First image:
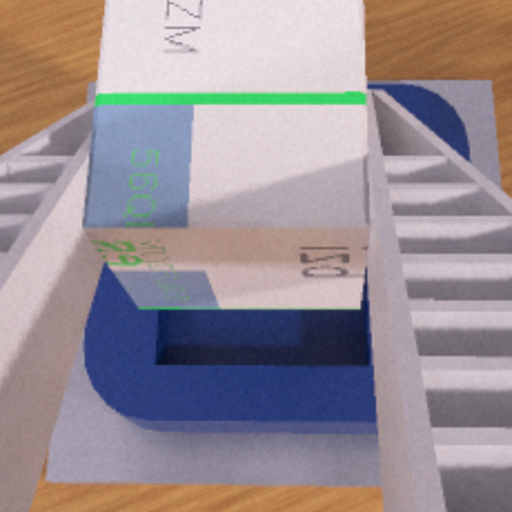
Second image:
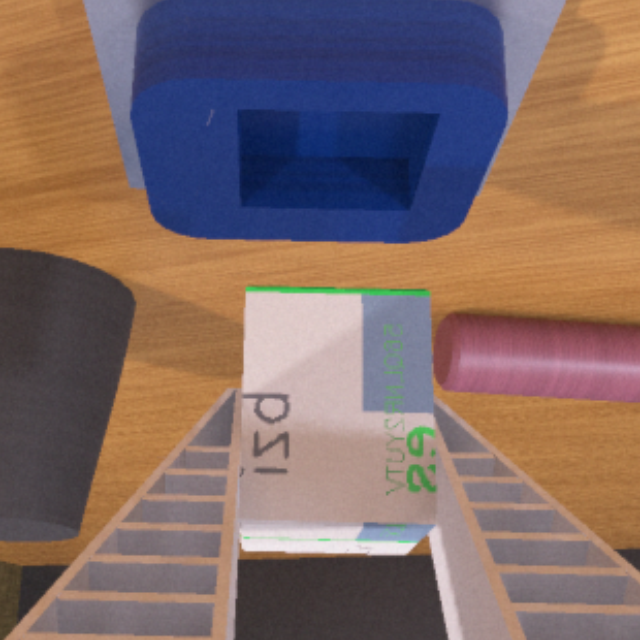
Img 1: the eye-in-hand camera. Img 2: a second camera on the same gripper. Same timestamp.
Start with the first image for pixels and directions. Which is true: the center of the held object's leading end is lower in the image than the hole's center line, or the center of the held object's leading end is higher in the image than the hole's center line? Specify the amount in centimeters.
0.04 cm lower
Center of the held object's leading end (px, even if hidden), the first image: [251, 203]
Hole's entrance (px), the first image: [263, 258]
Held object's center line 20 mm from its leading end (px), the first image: [242, 156]
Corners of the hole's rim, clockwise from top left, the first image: [168, 160], [363, 160], [369, 366], [154, 364]
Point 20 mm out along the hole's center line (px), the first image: [257, 225]
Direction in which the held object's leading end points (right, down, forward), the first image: [0.04, 0.48, 0.87]
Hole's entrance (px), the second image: [331, 164]
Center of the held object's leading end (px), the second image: [331, 320]
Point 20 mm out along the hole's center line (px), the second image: [331, 256]
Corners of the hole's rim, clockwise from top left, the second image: [237, 109], [440, 113], [409, 211], [240, 207]
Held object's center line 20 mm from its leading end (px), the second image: [330, 423]
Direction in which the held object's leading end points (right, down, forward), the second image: [0.03, -0.95, 0.30]
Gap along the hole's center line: 3.31 cm
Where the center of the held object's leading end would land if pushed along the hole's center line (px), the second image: [331, 163]
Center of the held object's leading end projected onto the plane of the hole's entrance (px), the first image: [263, 260]
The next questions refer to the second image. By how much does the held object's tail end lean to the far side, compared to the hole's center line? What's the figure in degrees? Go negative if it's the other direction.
0
